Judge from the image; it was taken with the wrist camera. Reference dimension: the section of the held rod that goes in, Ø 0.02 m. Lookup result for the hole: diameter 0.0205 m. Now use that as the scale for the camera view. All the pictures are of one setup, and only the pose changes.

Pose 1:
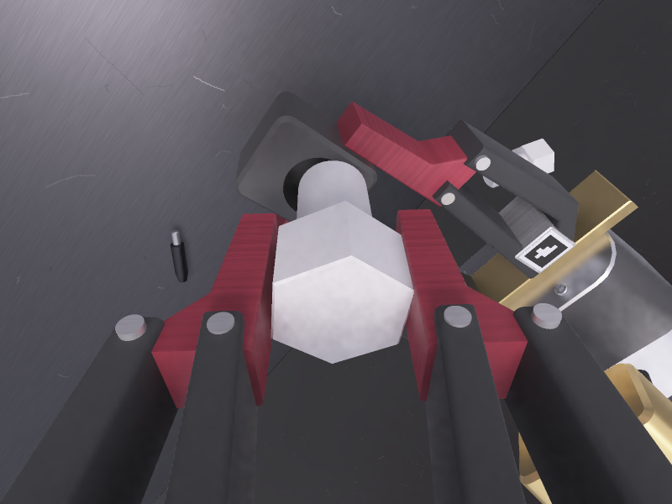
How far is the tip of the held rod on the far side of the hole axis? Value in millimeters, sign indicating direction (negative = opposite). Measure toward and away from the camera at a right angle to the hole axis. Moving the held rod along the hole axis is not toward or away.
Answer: -0.1
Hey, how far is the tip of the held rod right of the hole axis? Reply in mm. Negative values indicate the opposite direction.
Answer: 4.3
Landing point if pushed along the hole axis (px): (332, 187)

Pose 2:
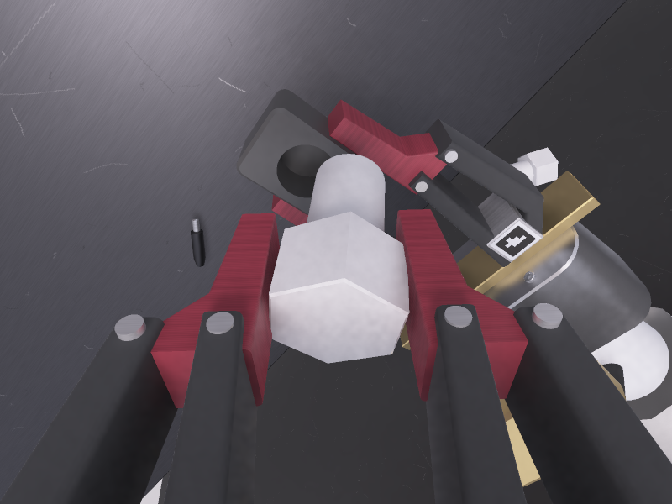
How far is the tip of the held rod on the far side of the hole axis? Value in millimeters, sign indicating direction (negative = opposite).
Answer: -10.5
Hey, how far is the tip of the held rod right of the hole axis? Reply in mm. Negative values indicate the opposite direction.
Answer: 14.1
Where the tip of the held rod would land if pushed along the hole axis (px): (347, 144)

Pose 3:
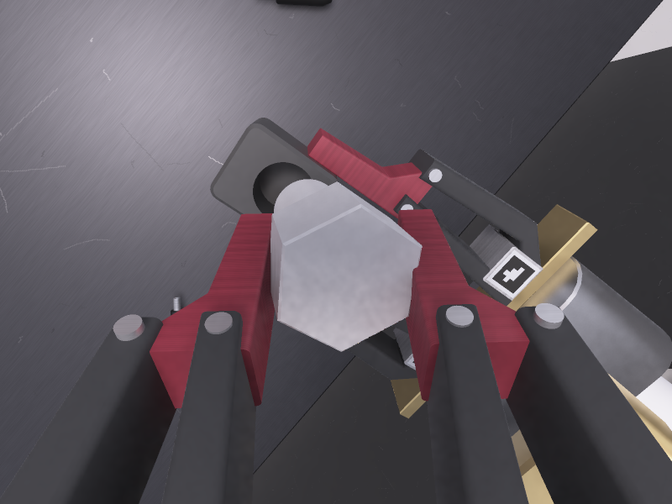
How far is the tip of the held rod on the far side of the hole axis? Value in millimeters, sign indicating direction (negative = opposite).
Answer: 0.0
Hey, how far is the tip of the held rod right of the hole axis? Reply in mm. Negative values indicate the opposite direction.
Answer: 7.8
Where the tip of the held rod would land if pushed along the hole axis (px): (307, 198)

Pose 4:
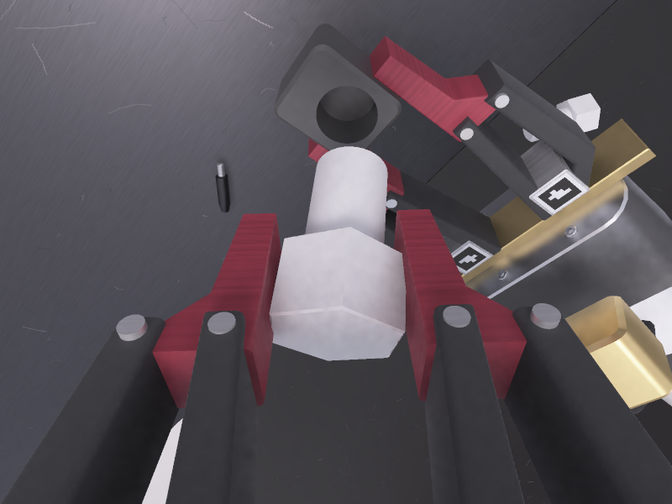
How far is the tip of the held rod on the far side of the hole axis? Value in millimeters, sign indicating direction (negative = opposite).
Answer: 0.2
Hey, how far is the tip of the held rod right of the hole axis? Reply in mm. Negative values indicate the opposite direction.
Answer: 1.8
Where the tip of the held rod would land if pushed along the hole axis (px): (352, 116)
